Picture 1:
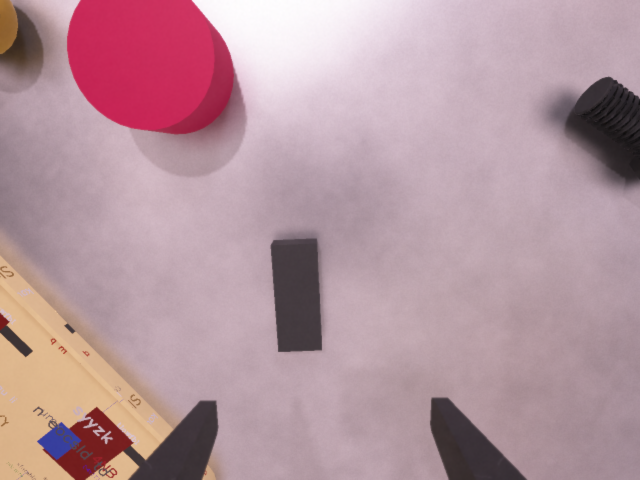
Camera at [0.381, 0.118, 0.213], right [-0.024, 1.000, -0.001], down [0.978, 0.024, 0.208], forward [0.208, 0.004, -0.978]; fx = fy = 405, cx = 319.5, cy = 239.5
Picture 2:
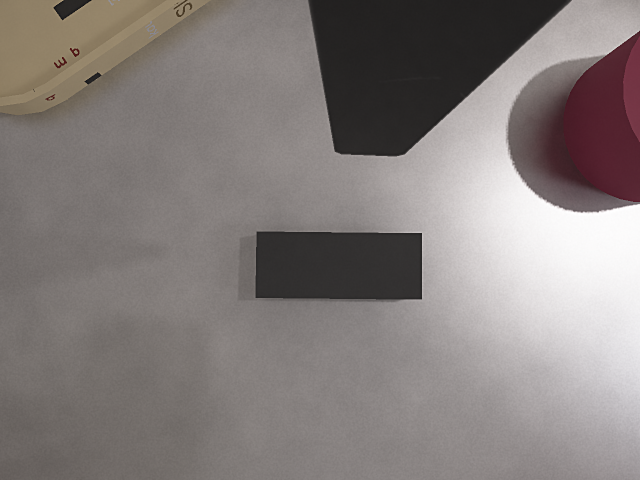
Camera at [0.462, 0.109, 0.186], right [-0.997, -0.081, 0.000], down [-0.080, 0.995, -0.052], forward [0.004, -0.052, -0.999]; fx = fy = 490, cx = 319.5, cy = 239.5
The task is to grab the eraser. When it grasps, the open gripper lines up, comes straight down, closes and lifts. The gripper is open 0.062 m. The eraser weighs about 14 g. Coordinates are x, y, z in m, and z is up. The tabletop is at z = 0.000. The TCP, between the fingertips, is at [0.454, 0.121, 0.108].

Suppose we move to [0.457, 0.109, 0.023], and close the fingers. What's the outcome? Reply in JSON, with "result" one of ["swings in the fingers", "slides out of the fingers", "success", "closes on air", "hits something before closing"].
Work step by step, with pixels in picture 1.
Open fingertips: [235, 309] and [360, 308]
Their height above the table: 0.023 m
Way in: clear.
Between the pads: nothing. They close 0.010 m short of it.
Answer: {"result": "closes on air"}
